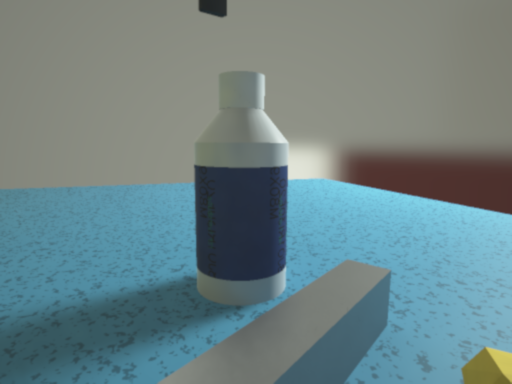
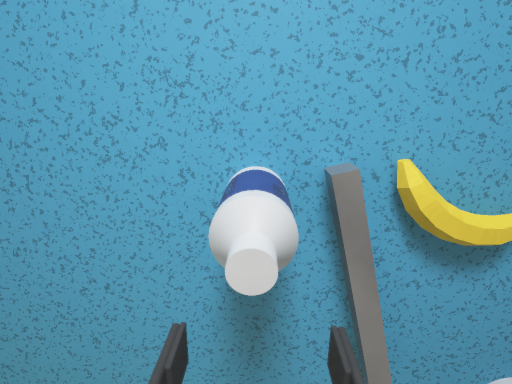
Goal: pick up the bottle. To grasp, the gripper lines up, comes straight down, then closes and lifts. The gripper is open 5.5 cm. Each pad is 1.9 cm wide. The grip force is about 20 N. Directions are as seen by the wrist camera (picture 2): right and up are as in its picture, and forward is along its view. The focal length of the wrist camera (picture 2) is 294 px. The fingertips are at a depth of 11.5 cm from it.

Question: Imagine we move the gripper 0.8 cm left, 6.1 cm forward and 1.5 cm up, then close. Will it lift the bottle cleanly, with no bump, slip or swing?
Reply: Yes
